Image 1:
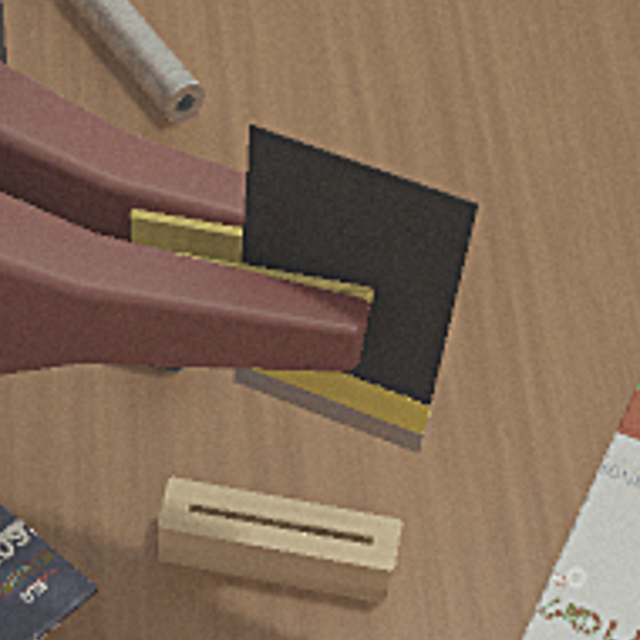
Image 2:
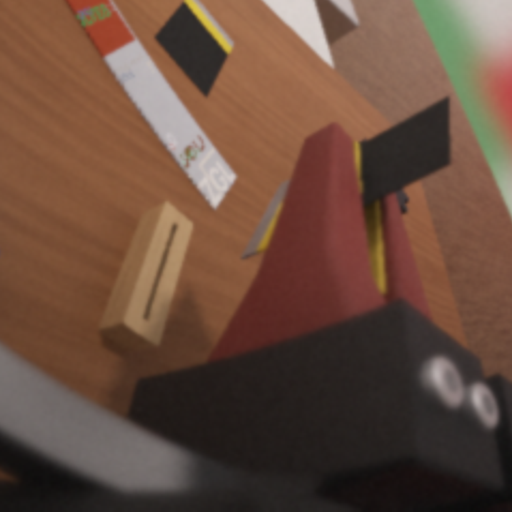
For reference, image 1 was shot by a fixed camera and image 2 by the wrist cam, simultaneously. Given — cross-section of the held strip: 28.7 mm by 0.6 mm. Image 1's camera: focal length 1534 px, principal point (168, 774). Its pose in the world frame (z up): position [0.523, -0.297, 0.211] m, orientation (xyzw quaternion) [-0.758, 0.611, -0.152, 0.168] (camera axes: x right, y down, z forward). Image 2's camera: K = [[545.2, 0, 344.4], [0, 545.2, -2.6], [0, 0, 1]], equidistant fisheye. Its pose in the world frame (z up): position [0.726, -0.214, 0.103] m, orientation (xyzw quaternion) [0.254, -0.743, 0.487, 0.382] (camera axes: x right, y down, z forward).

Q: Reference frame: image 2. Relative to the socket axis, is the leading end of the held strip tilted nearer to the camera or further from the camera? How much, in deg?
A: Further, 1 deg
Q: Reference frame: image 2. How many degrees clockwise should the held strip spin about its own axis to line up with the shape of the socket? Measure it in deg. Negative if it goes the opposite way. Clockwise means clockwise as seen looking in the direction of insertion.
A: -15
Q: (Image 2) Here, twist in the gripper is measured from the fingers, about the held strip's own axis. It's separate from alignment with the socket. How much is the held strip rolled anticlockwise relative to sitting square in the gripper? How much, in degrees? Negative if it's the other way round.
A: -15
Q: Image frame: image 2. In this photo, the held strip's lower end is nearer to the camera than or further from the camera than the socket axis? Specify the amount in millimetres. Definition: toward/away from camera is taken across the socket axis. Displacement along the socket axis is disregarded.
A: Further, 4 mm
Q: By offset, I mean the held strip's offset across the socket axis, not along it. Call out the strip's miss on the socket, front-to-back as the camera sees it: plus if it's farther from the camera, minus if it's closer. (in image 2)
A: +4 mm
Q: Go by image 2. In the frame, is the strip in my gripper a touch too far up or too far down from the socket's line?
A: up
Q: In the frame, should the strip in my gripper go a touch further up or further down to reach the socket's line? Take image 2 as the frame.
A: down
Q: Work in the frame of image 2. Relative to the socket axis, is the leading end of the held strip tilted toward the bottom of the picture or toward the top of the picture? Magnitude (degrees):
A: Up, 1 deg
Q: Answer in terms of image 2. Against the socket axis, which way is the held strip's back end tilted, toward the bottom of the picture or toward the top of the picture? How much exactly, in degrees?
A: Down, 1 deg
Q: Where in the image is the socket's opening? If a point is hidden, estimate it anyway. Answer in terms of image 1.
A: (280, 523)
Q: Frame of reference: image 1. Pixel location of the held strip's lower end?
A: (325, 415)
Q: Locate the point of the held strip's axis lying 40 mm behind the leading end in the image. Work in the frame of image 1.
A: (358, 194)
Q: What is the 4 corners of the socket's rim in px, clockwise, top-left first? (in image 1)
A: (190, 502), (372, 536), (370, 543), (188, 509)
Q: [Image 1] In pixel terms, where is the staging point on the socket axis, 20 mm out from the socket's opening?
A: (292, 443)
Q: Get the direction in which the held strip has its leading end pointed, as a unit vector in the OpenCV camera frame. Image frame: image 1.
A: [0.00, 0.44, 0.90]
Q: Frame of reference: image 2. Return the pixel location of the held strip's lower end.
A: (263, 218)
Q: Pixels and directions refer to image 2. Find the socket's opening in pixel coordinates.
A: (161, 268)
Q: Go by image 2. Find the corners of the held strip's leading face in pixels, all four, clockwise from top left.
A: (280, 184), (281, 186), (243, 258), (241, 255)
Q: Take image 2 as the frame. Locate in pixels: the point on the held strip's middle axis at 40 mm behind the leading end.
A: (428, 136)
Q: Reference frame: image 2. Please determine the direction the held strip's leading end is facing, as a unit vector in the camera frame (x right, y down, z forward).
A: [-0.82, 0.52, 0.25]
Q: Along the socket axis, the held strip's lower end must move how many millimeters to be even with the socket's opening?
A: 29 mm
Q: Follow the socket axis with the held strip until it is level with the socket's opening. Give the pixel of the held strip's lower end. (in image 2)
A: (170, 259)
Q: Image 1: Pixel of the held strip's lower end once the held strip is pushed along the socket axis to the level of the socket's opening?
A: (303, 536)
